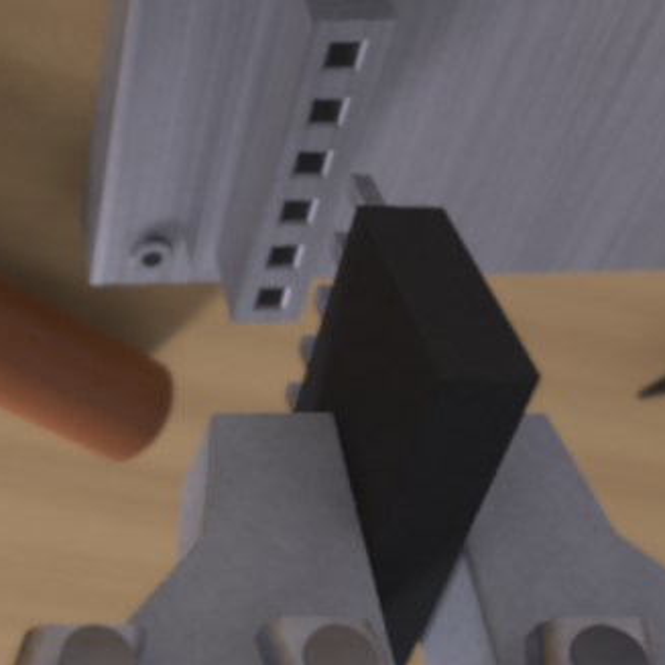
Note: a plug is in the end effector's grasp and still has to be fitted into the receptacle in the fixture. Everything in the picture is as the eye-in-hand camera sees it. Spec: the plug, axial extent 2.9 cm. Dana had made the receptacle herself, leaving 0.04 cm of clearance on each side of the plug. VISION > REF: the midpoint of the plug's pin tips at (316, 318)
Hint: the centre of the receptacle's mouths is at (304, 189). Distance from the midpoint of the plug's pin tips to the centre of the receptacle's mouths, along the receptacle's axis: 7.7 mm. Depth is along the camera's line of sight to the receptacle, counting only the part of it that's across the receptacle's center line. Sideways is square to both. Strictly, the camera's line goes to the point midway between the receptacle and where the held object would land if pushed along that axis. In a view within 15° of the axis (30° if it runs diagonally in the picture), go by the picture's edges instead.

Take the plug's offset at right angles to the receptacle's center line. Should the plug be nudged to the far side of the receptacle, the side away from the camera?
No
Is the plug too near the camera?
No
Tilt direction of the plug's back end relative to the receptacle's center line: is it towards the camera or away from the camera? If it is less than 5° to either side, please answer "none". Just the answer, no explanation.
Towards
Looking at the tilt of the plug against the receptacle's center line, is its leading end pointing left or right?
Left
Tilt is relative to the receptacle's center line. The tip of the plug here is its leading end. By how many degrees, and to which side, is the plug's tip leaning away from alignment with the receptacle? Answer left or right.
3.2 degrees, left
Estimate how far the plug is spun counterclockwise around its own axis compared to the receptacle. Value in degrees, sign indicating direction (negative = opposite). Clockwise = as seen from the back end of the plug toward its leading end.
-2.8
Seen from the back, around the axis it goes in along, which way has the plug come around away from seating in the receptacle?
Clockwise
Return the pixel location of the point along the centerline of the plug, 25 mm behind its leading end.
(397, 523)
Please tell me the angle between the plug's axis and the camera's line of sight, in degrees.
38.3°
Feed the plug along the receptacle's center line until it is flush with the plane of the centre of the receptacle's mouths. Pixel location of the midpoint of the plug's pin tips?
(298, 255)
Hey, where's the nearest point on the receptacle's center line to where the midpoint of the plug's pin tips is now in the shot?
(323, 252)
